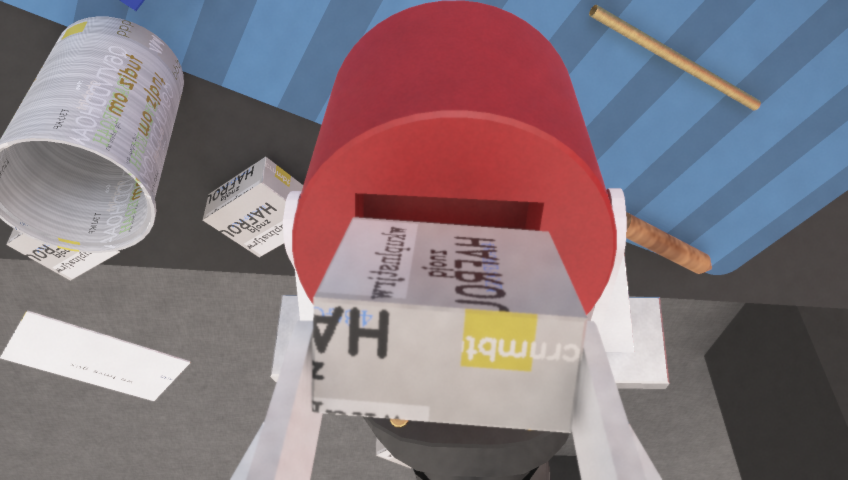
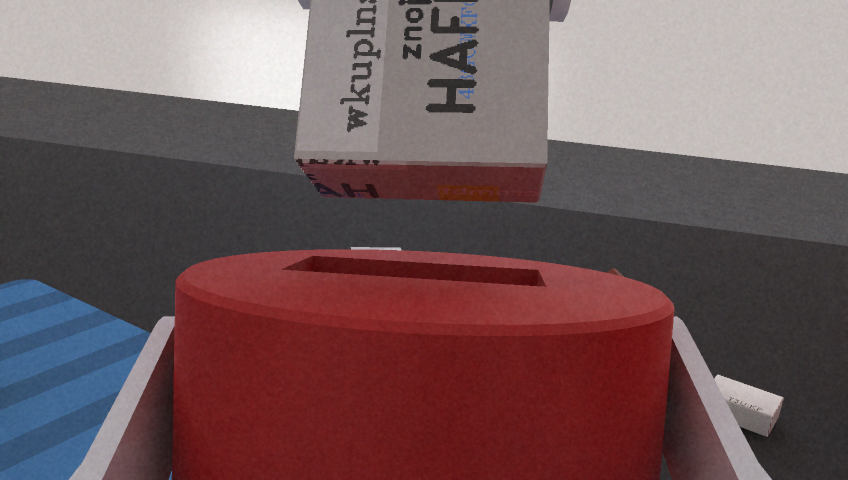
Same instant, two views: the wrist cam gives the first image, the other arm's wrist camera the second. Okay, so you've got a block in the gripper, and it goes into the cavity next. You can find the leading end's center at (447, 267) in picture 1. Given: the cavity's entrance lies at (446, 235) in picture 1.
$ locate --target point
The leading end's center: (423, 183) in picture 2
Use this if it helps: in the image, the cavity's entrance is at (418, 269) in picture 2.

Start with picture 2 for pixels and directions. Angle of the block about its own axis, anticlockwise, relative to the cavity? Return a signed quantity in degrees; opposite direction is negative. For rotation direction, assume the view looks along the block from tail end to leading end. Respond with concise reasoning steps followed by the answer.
Across its leading end, its midline runs from (308, 181) to (543, 186)
Matched to the cavity, that would run from (307, 180) to (542, 186)
So it's rolled about 1° clockwise
Answer: -1
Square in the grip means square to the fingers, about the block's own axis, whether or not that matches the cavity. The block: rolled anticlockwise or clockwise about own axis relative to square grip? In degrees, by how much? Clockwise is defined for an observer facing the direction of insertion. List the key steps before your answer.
Across its leading end, its midline runs from (308, 181) to (543, 186)
Square in the fingers, that would run from (306, 178) to (542, 189)
So it's rolled about 4° clockwise
Answer: clockwise, 4°
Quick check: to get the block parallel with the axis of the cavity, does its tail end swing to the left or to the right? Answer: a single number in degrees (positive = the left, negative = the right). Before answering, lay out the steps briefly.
Leading end at (423, 183)
20 mm back along its center line: (431, 43)
If it were straight, that would be at (431, 25)
The difference has a component of 1.1 px to the right
At about 7.64 px/mm, that's 1.1 / 7.64 = 0.1 mm
Its tail end leans asin(0.1 / 20) = 0° that way
Answer: 0
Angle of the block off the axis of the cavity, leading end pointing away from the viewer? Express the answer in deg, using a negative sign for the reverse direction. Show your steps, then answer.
If it were straight, the block would be seen about 89° from end-on
It's seen about 109° from end-on
Its tail end leans 109 - 89 = 20° away from the viewer, so its leading end points toward the viewer
Answer: -20
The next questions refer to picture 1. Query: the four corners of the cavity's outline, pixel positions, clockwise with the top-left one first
(354, 193), (544, 202), (532, 275), (356, 266)
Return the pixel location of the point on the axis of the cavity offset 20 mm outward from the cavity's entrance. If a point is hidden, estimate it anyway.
(446, 313)
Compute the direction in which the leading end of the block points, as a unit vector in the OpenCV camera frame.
[0.04, -0.29, 0.95]
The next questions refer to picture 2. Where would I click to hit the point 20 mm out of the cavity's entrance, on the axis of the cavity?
(426, 111)
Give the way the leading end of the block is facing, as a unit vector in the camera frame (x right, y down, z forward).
[-0.06, 0.97, -0.24]
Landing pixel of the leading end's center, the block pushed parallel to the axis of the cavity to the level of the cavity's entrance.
(419, 268)
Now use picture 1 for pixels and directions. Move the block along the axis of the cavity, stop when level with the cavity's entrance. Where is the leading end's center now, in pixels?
(447, 227)
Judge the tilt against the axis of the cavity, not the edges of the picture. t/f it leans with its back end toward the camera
true
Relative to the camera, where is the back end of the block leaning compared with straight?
Toward the camera
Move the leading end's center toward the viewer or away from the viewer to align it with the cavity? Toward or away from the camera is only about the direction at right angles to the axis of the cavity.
away
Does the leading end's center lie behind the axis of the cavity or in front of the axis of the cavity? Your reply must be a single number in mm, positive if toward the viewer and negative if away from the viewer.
1.7
